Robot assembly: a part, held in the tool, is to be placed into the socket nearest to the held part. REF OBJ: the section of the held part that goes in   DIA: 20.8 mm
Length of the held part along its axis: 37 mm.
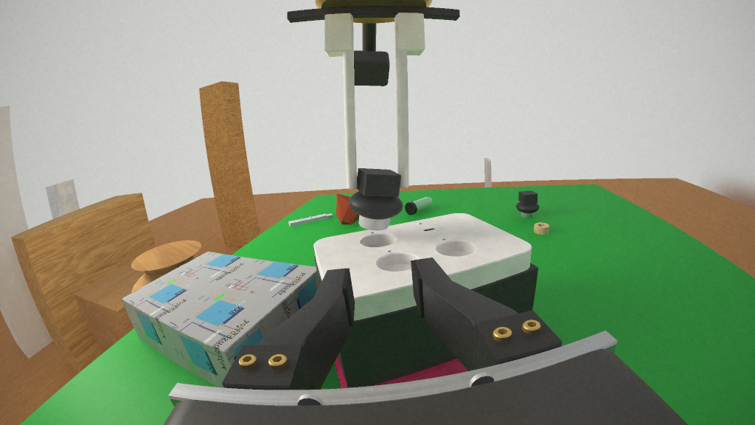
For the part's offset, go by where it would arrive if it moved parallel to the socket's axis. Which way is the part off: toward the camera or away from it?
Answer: Away from the camera, 6.1 mm.
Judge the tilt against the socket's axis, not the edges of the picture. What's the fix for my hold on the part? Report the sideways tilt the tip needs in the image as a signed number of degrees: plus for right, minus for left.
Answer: 11°
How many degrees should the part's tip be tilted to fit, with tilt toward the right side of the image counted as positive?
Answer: 11°
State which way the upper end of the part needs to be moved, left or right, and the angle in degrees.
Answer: Left, 11 degrees
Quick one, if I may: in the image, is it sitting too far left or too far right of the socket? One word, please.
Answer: left
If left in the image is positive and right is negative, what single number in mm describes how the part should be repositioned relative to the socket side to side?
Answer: -2.3 mm
